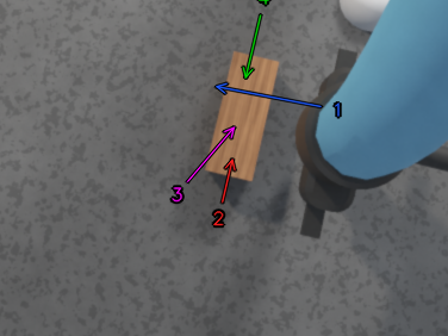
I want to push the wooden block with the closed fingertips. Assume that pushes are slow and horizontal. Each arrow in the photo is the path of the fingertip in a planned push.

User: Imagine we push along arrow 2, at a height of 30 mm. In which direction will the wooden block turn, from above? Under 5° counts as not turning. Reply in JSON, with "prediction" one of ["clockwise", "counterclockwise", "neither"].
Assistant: {"prediction": "neither"}
